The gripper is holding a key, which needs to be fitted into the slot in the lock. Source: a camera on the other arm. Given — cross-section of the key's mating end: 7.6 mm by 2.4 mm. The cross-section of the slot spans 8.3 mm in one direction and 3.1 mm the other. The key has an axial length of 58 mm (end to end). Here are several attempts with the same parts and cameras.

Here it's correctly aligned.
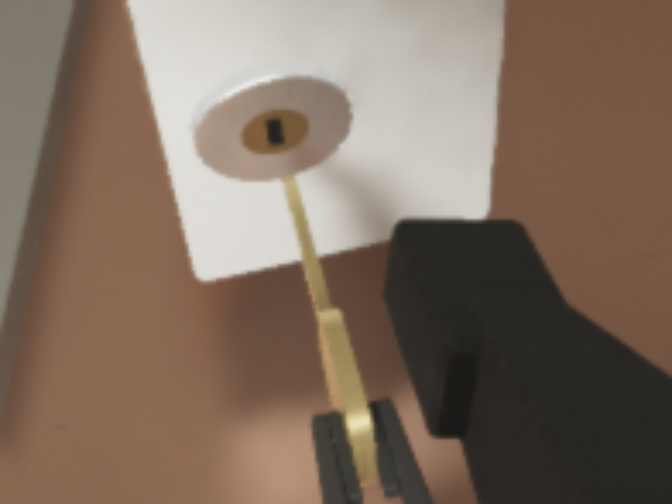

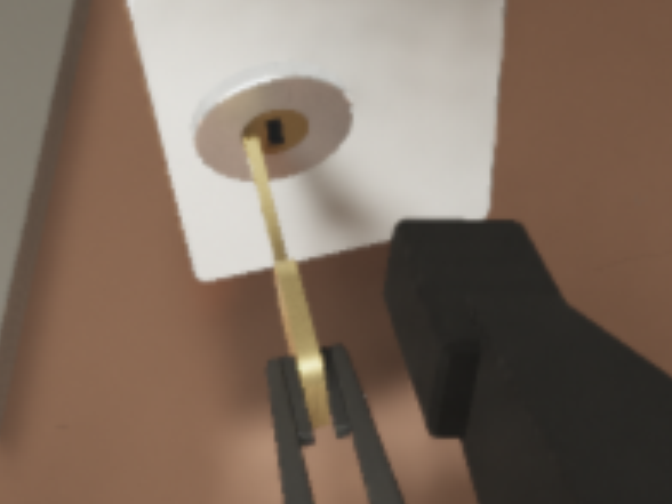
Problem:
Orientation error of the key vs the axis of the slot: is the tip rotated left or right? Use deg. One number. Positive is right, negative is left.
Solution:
0

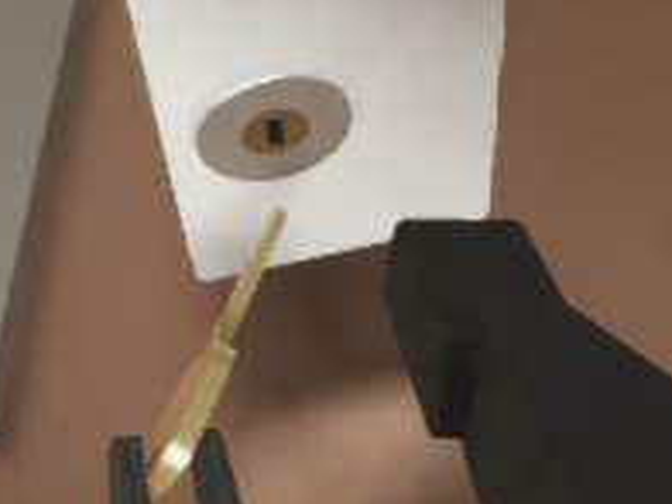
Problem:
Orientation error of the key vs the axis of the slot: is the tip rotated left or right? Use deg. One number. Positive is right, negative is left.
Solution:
32
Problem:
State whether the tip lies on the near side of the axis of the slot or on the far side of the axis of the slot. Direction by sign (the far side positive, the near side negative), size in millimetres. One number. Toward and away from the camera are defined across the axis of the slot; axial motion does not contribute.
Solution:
0.1

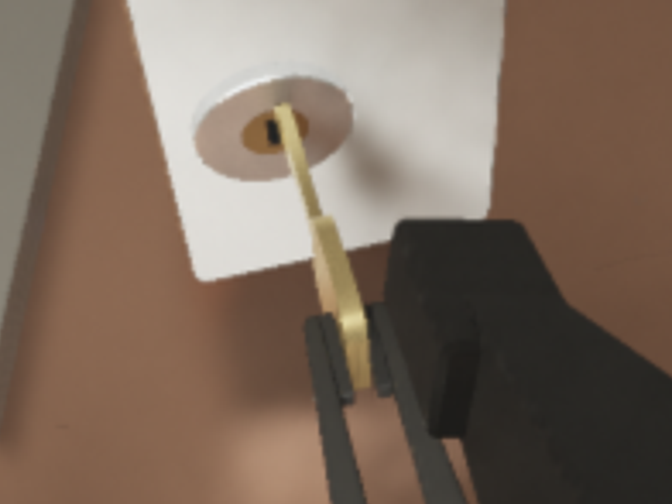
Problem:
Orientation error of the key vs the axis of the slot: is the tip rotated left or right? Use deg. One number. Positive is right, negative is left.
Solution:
-1
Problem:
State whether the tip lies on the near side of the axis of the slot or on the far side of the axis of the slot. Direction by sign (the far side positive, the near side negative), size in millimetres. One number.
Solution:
-7.1

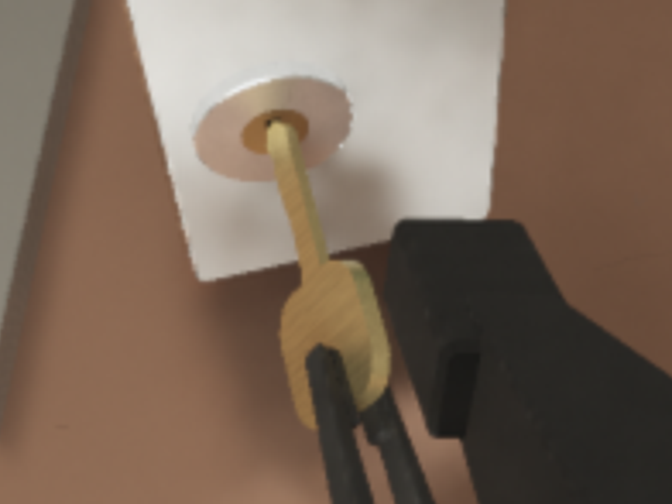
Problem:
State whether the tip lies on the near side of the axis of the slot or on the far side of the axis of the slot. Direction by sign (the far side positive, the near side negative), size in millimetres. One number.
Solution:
-4.1
